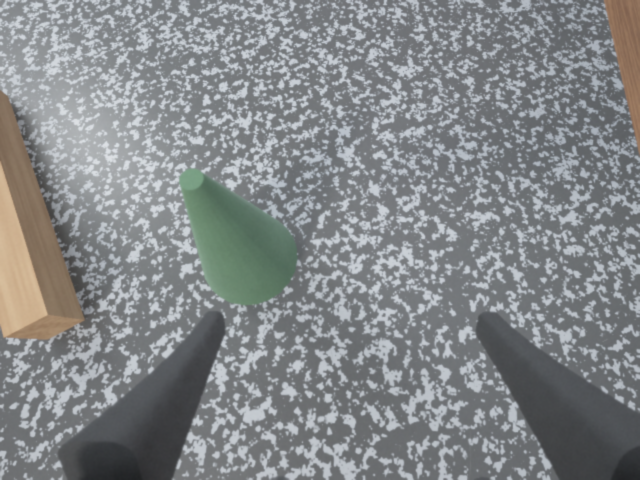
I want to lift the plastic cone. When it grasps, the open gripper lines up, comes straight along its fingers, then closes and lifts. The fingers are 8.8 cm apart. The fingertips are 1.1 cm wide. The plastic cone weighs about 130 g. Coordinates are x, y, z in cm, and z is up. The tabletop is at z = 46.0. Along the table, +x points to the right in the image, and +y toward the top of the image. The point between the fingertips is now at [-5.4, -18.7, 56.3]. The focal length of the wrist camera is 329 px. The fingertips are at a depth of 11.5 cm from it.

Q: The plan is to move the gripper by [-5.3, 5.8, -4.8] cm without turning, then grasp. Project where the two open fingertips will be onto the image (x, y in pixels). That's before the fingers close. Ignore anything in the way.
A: [161, 222] and [323, 222]

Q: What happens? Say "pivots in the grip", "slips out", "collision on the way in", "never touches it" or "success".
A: success

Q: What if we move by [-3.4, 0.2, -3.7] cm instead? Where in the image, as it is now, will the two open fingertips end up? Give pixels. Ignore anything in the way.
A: [174, 326] and [366, 326]

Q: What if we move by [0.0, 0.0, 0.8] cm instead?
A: [218, 321] and [487, 321]
